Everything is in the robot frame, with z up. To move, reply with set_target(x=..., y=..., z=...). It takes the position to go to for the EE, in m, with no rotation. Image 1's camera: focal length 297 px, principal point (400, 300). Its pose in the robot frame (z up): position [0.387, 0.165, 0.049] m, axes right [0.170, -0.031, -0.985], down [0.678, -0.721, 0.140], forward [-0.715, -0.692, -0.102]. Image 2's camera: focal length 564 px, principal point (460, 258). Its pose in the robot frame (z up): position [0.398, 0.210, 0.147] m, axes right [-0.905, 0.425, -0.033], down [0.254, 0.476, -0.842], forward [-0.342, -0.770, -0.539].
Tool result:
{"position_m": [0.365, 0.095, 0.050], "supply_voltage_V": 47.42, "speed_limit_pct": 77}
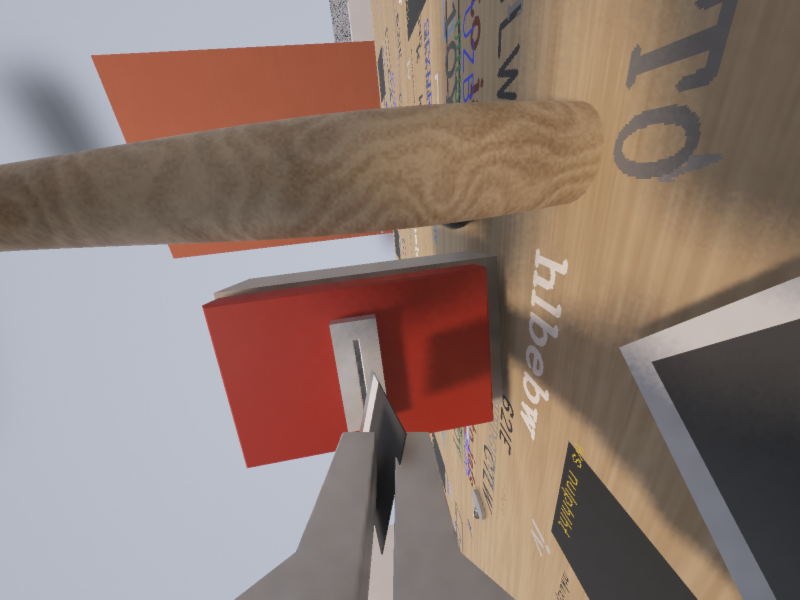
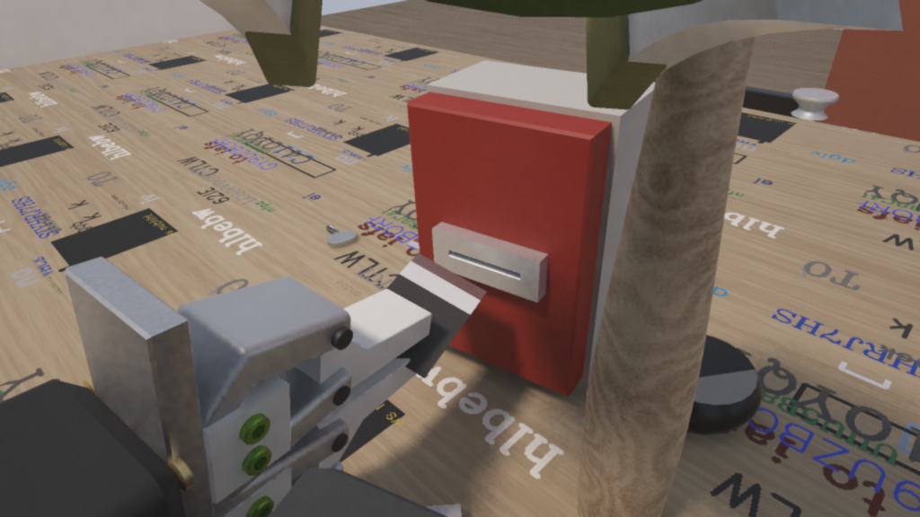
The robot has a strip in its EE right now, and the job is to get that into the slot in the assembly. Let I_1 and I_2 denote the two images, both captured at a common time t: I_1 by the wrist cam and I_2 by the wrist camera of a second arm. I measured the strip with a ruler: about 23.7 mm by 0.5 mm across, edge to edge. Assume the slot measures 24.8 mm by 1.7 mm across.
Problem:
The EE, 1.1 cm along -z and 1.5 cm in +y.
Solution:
set_target(x=0.365, y=0.110, z=0.039)
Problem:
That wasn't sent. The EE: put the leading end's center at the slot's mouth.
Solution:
set_target(x=0.355, y=0.096, z=0.050)
